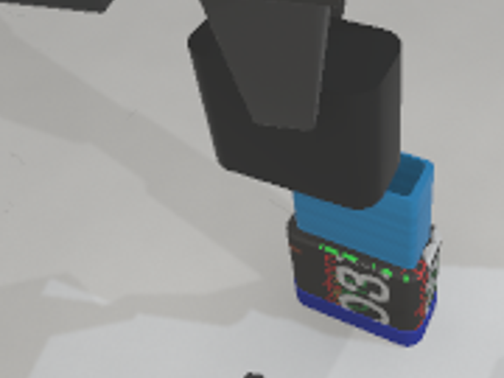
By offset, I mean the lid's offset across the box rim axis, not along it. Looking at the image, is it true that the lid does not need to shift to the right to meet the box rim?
No
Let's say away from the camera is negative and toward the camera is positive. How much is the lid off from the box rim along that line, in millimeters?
-1.9 mm
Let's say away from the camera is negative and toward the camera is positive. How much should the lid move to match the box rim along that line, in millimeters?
+1.9 mm
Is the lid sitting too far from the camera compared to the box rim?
Yes
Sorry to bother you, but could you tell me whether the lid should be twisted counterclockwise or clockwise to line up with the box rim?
Clockwise
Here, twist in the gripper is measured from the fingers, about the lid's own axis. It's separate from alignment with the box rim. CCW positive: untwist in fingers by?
+15°
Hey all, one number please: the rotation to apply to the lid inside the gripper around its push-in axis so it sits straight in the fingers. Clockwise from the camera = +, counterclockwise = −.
-15°
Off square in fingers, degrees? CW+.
+15°
